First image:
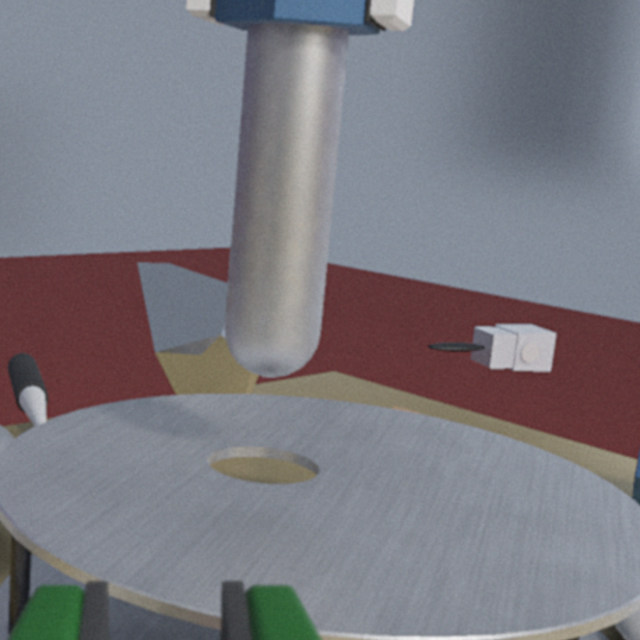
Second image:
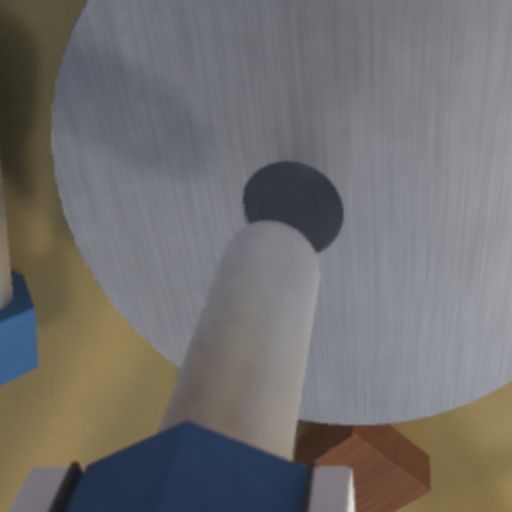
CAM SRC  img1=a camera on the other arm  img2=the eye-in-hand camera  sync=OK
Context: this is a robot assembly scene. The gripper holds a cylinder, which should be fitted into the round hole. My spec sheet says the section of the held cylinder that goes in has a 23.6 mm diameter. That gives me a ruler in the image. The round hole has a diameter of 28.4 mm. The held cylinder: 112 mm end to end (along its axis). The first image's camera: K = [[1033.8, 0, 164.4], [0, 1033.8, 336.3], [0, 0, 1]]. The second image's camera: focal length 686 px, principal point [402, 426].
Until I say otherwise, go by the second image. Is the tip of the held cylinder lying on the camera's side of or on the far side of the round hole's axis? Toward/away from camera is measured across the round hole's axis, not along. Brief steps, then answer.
The second image: tip at [276, 247], round hole at [292, 211]
The first image: tip at [268, 374], round hole at [263, 464]
Let g be the gap along the axis, d the offset away from the second image's camera, and s the offset to the right in the second image
s ≈ -1.8 mm
In the second image it looks 9.5 mm out along the axis: 0.47 g + 0.88 d + 0.01 s = 9.5
In the first image it looks 22.3 mm out along the axis: 0.95 g - 0.27 d - 0.17 s = 22.3
Solving: g = 22.8 mm, d = -1.3 mm
Answer: camera's side
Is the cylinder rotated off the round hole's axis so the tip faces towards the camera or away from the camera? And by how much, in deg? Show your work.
If it were straight, the cylinder would be seen about 31° from end-on
It's seen about 31° from end-on
Its back end leans 31 - 31 = 0°
Answer: 0°
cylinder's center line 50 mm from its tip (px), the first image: [285, 173]
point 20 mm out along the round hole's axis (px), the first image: [270, 388]
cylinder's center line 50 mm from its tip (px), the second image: [243, 374]
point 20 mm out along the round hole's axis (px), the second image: [283, 248]
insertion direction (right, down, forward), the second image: [0.00, -0.70, 0.72]
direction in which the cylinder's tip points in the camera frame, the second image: [0.00, -0.70, 0.72]
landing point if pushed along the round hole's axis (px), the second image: [287, 205]
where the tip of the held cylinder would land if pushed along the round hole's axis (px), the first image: [260, 461]
